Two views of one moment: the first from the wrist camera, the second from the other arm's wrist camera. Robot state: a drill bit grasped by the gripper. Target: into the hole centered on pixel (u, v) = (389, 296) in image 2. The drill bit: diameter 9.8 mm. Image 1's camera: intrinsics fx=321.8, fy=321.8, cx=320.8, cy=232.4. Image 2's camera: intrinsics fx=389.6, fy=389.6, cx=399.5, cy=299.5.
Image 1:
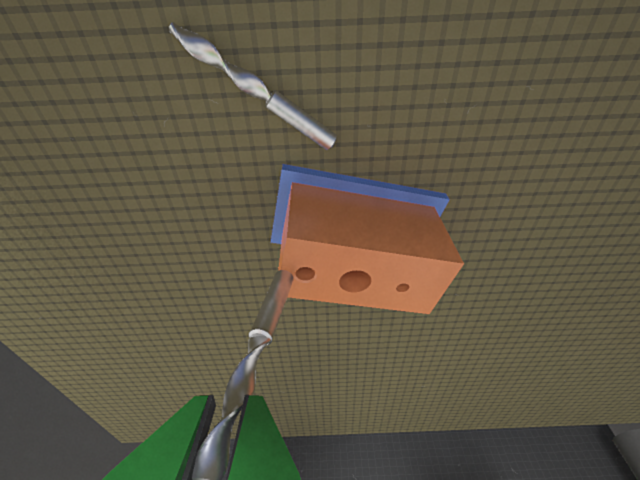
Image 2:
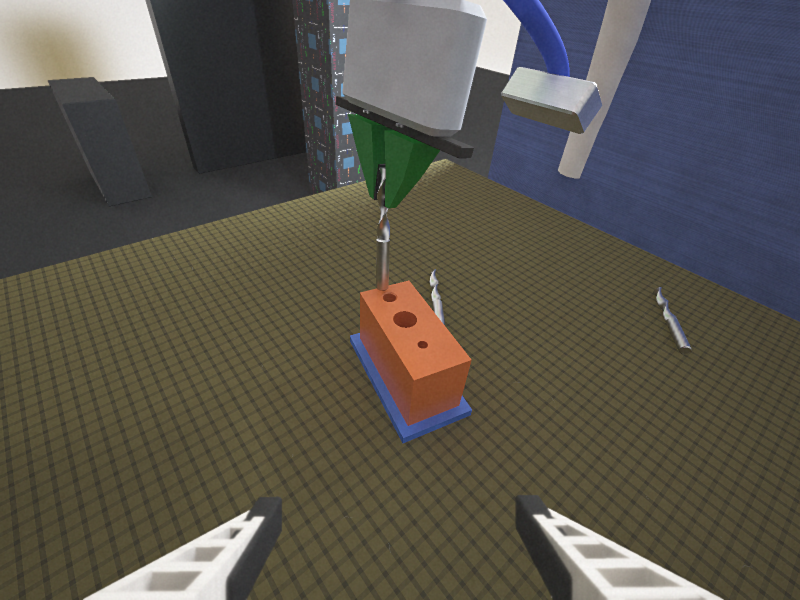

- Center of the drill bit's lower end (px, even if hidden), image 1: [284, 276]
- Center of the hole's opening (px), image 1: [305, 275]
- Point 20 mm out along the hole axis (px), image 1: [304, 306]
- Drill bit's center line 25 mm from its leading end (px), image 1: [270, 312]
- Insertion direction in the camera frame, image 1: [-0.02, -0.63, 0.77]
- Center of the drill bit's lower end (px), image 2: [382, 288]
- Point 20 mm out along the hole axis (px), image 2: [390, 275]
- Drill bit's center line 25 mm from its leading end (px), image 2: [382, 258]
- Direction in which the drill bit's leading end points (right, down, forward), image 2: [-0.04, 0.88, 0.47]
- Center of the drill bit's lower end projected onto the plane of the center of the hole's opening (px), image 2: [382, 289]
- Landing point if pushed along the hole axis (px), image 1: [284, 274]

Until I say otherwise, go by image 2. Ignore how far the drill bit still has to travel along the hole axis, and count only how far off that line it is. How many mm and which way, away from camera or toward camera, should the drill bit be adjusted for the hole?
9 mm toward the camera.

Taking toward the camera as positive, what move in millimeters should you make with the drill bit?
9 mm

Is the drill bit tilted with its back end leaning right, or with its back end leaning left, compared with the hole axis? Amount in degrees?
1 degree left

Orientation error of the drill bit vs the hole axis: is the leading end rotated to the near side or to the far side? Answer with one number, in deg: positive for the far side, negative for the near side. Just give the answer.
-12

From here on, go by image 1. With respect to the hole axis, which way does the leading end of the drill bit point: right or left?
Right

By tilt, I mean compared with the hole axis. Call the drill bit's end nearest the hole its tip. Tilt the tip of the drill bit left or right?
Left
